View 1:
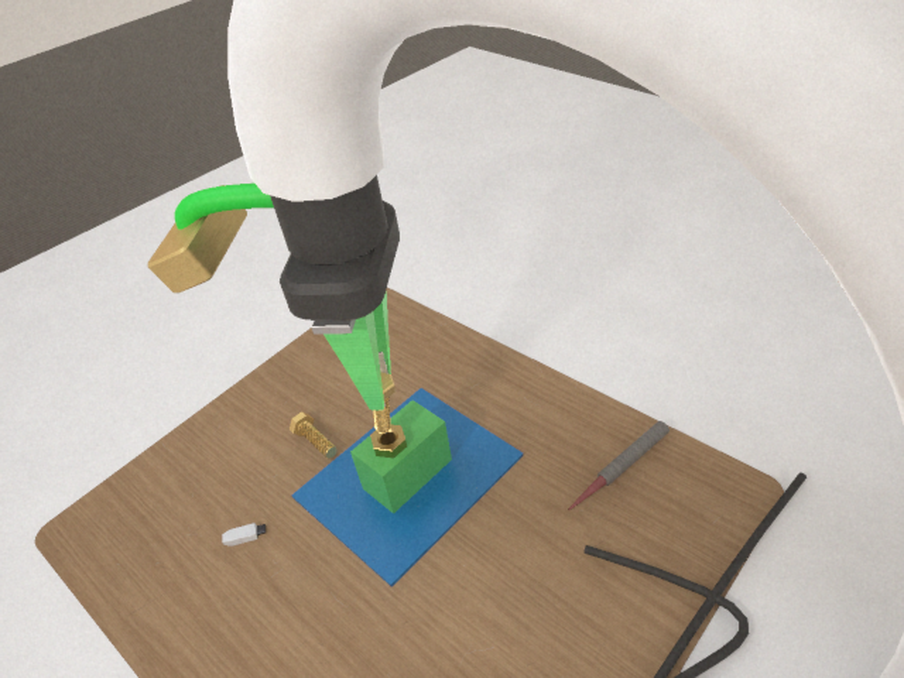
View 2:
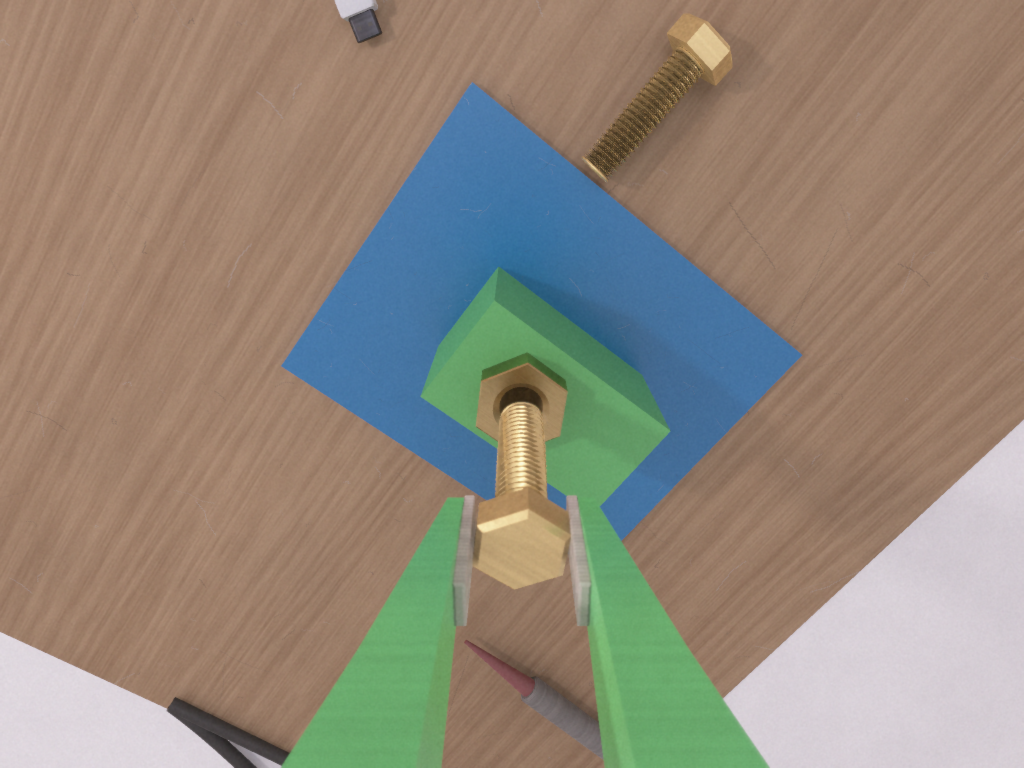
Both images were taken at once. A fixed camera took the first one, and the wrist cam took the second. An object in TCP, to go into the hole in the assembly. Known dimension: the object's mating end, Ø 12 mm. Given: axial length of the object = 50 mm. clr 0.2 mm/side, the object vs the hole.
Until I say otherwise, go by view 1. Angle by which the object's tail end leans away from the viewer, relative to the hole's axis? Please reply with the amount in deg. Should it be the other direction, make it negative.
-3

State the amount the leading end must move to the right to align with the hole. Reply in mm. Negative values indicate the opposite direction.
1.6

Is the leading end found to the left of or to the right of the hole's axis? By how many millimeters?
1.6 mm left

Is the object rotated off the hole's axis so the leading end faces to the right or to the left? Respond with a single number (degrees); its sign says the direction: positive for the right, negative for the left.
-7

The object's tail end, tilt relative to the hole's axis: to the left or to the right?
Right
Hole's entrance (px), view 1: [387, 436]
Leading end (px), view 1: [382, 427]
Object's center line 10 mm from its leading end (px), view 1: [382, 418]
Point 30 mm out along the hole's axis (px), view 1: [380, 410]
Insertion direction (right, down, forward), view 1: [0.11, 0.73, 0.68]
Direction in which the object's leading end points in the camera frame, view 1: [-0.02, 0.72, 0.70]
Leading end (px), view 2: [521, 419]
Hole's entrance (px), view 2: [521, 409]
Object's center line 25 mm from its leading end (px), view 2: [521, 477]
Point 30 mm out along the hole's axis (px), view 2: [522, 459]
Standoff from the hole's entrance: 10.8 mm
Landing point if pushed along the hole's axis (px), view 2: [521, 403]
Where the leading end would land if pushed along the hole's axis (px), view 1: [385, 436]

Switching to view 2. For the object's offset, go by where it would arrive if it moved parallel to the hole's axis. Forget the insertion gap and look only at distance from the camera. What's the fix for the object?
Move it away from the camera.

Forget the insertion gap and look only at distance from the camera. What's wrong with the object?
Too close to the camera.
